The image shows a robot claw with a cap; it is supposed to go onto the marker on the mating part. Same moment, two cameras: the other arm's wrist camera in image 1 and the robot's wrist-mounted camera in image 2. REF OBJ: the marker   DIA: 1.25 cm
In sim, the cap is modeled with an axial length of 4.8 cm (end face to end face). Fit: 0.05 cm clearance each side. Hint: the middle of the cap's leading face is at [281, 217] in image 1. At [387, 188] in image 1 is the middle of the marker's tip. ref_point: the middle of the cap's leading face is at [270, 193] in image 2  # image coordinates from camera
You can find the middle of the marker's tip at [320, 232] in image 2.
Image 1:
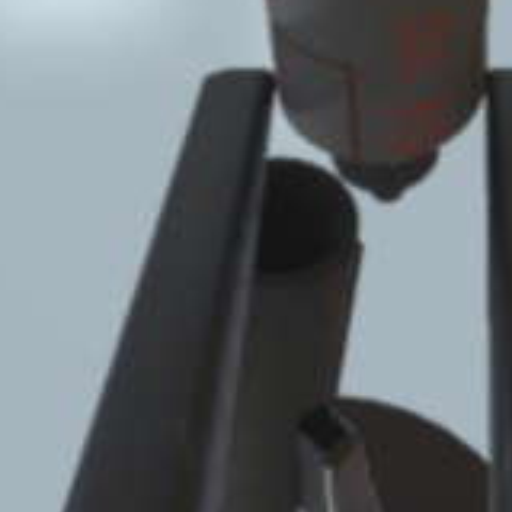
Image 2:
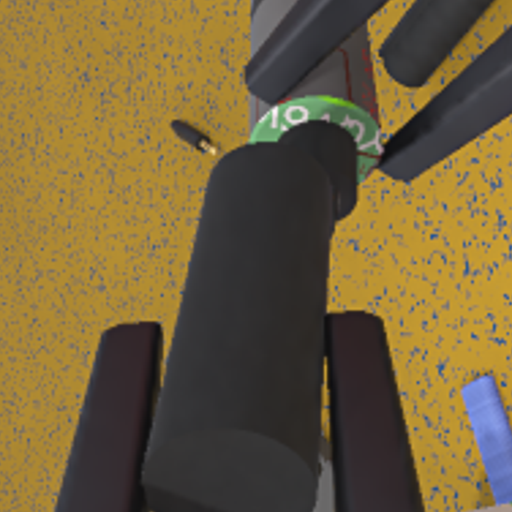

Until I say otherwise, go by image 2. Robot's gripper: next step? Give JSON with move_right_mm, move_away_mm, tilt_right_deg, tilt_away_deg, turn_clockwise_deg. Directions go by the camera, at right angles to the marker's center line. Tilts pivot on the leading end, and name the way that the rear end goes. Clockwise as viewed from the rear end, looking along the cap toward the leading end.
{"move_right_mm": 6.7, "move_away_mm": 9.2, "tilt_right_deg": 5, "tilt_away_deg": 8, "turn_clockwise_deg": 0}
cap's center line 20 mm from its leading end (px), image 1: [268, 330]
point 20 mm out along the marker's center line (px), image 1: [392, 295]
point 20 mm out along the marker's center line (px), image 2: [327, 348]
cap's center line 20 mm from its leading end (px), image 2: [256, 294]
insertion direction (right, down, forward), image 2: [-0.04, -0.63, 0.77]
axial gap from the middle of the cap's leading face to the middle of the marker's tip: 1.4 mm
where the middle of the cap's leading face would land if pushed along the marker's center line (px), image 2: [269, 185]
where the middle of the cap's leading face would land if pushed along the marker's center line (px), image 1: [279, 209]
